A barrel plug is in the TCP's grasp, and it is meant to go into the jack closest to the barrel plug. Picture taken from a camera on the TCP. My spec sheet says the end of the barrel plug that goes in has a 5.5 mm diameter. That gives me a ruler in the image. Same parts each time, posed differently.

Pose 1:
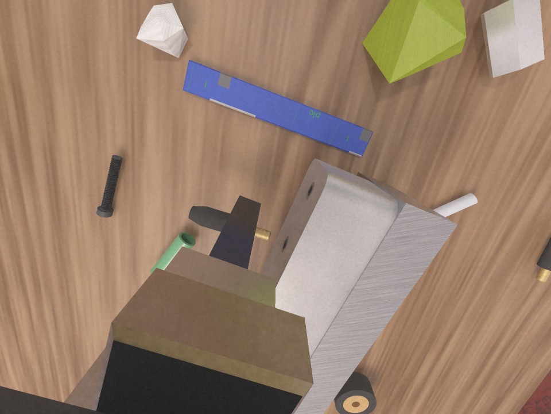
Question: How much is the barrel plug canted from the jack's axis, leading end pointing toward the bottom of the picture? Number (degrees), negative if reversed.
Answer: -3
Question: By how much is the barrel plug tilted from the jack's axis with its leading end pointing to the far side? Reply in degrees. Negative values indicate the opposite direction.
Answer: -2
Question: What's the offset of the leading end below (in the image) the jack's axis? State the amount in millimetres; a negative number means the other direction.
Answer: -1.2
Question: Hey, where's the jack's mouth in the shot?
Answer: (285, 244)
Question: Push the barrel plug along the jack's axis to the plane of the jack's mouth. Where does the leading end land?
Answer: (283, 241)

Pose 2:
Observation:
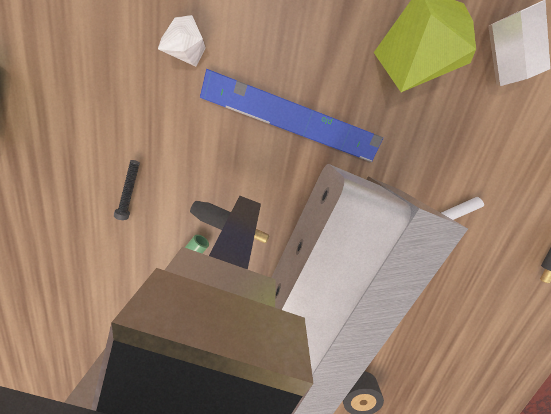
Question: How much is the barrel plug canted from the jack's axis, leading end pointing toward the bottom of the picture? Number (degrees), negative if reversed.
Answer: 3
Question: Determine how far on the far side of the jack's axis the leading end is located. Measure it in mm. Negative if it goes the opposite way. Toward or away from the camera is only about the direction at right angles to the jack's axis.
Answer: 2.2
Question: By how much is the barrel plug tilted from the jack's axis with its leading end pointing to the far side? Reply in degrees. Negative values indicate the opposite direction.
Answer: -6
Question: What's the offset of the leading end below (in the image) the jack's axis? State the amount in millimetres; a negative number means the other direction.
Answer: 2.3
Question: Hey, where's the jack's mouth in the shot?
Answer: (299, 246)
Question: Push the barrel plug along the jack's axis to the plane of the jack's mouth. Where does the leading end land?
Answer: (297, 250)

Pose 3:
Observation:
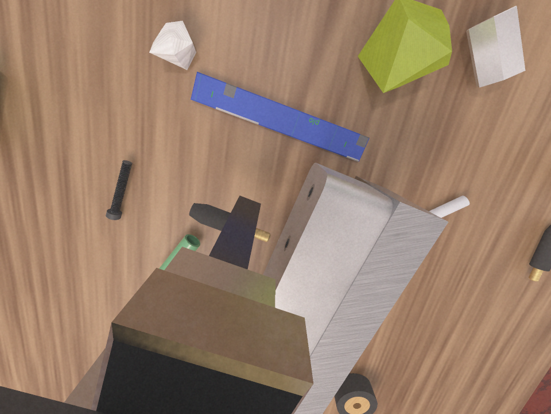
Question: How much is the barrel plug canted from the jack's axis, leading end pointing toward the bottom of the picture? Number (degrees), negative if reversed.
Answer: 0
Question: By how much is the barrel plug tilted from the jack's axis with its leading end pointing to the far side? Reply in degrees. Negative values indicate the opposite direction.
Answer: 1
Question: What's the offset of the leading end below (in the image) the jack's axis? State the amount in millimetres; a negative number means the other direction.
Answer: 0.7
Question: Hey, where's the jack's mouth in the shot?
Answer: (287, 243)
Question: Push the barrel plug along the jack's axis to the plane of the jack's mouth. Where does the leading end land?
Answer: (286, 244)

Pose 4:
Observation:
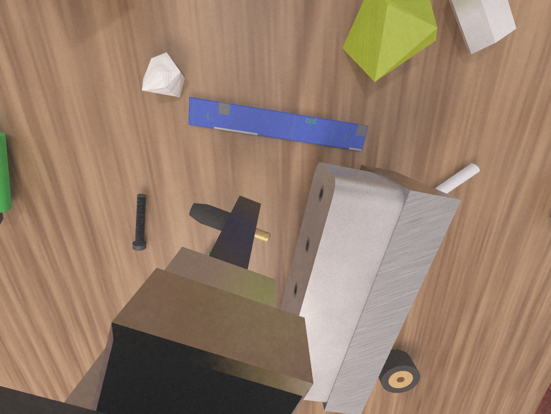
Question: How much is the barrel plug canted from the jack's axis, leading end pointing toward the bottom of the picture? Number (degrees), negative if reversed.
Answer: 11
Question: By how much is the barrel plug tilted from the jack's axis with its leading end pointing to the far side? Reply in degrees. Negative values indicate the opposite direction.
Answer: 3
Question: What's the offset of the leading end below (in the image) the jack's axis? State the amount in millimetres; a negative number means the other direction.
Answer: -0.6
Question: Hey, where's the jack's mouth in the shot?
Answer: (307, 245)
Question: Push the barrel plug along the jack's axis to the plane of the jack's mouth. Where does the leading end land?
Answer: (309, 244)

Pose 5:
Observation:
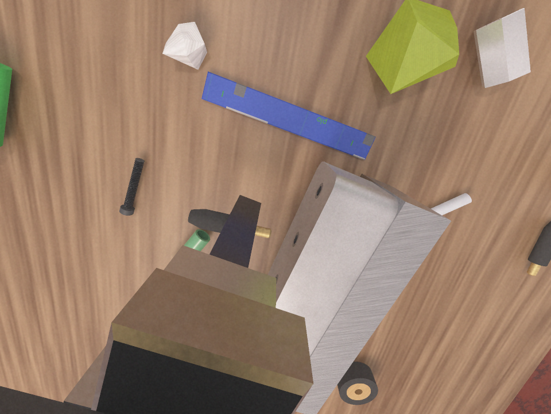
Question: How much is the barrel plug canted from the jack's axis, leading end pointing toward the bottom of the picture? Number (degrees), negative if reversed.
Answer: -8
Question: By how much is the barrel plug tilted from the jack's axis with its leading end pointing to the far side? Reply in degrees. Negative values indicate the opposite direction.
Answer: -3
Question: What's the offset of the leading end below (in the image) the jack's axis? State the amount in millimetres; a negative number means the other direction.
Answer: 2.0
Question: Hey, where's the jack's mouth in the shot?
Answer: (295, 239)
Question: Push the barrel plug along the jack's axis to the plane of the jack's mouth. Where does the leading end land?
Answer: (296, 243)

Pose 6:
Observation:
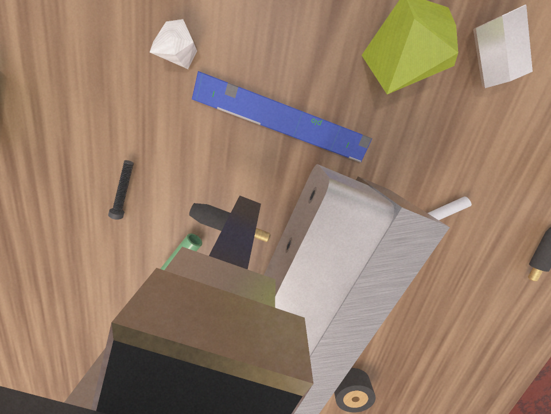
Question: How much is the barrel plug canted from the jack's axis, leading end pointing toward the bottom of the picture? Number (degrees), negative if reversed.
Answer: 0
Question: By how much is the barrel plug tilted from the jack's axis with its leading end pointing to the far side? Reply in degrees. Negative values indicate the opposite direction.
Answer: 0
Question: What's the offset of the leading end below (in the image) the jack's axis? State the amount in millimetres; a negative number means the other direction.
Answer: 0.0
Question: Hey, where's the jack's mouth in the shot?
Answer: (288, 245)
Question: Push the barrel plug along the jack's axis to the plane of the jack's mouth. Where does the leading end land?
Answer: (288, 245)

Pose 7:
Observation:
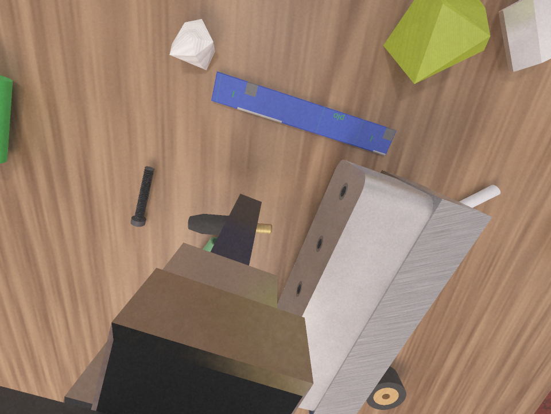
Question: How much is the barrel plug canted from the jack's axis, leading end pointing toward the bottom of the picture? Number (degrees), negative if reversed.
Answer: -13
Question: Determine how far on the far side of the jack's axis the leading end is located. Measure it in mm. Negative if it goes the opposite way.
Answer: 3.7
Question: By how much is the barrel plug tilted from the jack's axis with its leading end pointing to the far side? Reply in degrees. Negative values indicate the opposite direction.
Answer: -3
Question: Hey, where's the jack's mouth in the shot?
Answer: (319, 243)
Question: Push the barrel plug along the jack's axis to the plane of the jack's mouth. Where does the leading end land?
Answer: (317, 243)

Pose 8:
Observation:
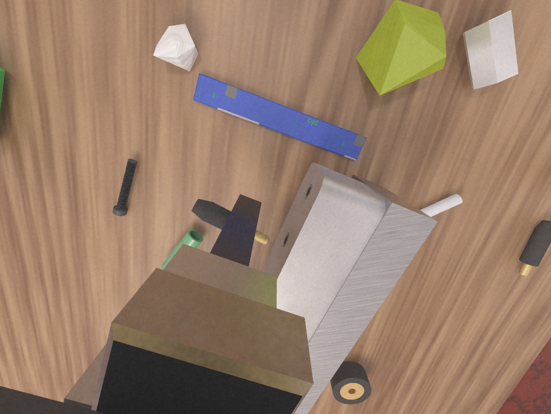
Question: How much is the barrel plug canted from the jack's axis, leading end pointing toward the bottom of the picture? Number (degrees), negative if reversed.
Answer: 6
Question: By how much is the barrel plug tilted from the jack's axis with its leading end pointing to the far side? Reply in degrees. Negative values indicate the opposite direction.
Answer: 15
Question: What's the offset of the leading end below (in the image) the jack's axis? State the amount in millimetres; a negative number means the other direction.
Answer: 4.4
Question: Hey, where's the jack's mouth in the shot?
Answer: (286, 239)
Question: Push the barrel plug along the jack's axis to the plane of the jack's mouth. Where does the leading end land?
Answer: (284, 246)
